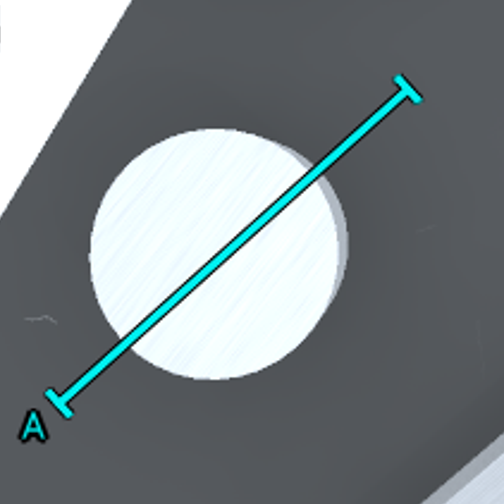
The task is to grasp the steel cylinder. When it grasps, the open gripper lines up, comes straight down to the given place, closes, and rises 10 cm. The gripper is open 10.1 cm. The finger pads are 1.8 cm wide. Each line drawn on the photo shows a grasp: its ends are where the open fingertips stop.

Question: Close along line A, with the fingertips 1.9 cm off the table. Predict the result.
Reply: It's held firmly, and lifts cleanly.
